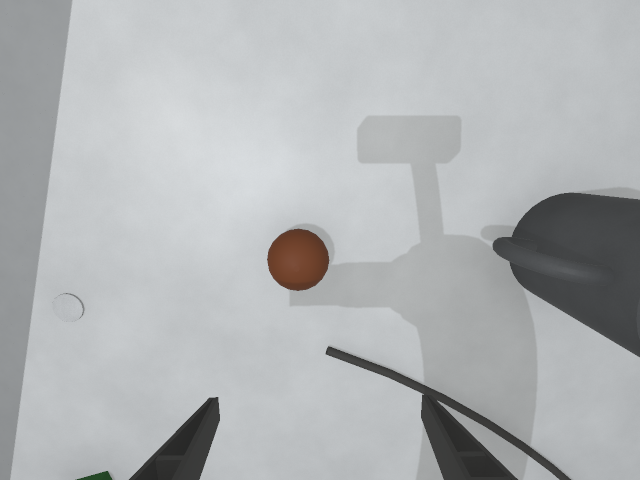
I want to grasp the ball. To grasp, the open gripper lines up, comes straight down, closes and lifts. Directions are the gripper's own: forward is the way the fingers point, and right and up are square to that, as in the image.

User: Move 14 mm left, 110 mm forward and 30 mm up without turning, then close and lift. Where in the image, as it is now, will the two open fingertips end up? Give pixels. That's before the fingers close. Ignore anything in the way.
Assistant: [241, 254] and [353, 252]

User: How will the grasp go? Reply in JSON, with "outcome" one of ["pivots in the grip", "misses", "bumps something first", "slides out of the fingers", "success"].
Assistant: {"outcome": "success"}

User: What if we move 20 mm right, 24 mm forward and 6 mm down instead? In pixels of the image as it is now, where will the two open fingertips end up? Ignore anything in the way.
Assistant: [280, 381] and [449, 379]

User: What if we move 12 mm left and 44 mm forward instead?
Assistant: [219, 346] and [369, 344]
